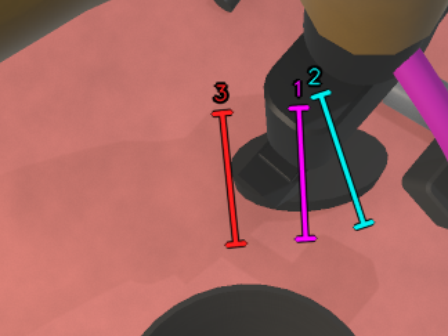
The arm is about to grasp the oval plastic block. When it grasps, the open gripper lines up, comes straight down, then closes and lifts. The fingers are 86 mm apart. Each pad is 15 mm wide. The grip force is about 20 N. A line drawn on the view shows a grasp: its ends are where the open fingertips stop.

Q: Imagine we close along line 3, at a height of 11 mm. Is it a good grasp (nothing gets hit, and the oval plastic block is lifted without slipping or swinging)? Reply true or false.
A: false
